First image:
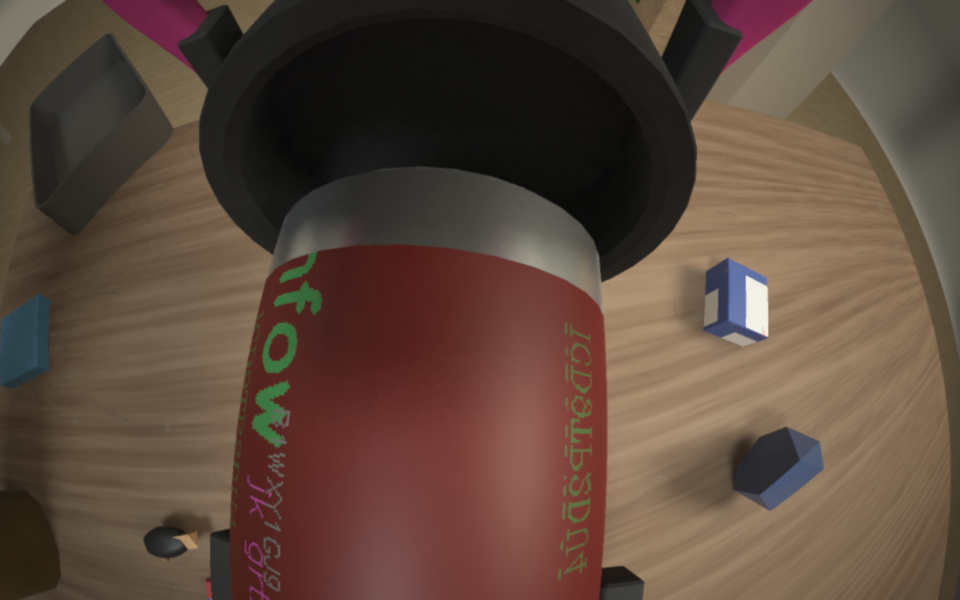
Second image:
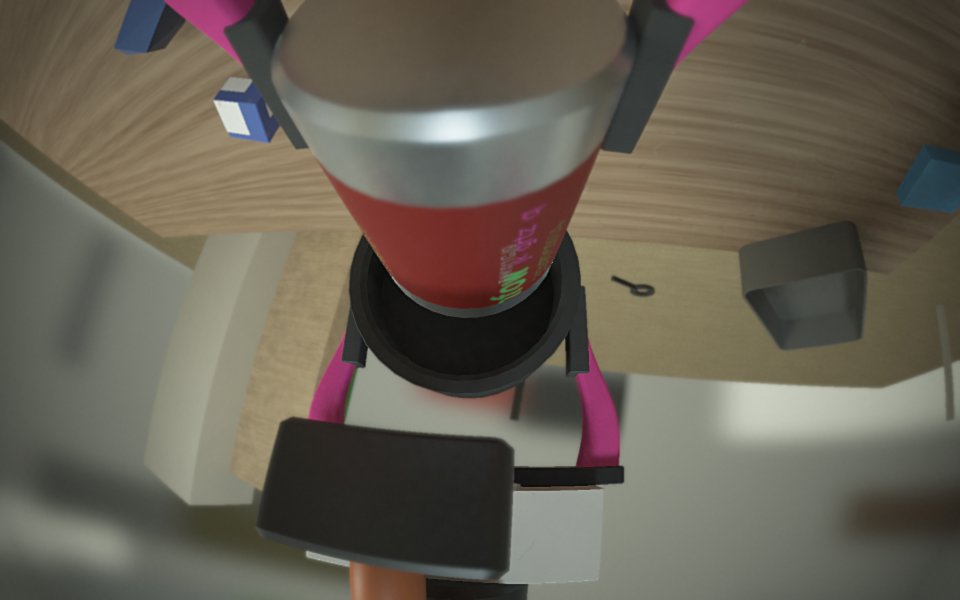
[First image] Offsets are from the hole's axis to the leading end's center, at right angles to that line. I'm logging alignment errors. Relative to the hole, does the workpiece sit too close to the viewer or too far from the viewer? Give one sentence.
It sits too far from the viewer.

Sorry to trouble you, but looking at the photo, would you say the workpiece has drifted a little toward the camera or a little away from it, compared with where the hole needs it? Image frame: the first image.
away

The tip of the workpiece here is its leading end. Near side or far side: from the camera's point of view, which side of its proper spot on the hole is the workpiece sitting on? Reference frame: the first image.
Far side
